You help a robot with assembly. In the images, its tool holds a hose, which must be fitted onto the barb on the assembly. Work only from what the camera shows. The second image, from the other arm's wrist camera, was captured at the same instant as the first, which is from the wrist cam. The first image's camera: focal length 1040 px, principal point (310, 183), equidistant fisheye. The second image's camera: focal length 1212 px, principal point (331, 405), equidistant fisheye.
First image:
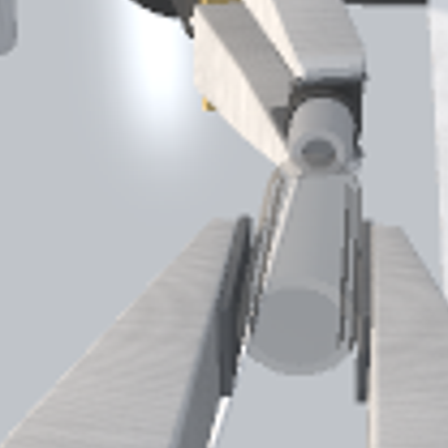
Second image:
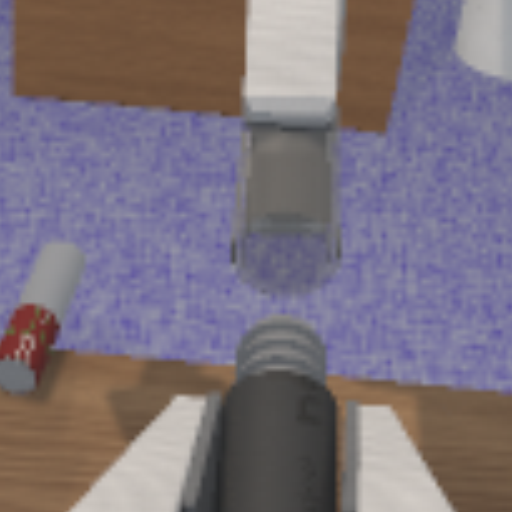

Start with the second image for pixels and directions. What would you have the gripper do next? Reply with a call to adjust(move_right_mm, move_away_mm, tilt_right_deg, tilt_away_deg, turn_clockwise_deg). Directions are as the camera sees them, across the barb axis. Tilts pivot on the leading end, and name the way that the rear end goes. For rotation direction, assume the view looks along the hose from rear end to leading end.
adjust(0.0, 0.0, 0, 0, 0)
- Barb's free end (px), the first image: (319, 153)
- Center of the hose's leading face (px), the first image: (313, 197)
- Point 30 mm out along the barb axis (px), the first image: (309, 230)
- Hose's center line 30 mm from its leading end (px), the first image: (302, 290)
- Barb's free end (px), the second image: (282, 340)
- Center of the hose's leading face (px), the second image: (285, 256)
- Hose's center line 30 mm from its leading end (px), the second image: (289, 144)
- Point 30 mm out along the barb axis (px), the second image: (287, 209)
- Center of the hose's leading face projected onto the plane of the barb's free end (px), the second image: (282, 340)
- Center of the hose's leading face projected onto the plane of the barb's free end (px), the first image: (319, 153)
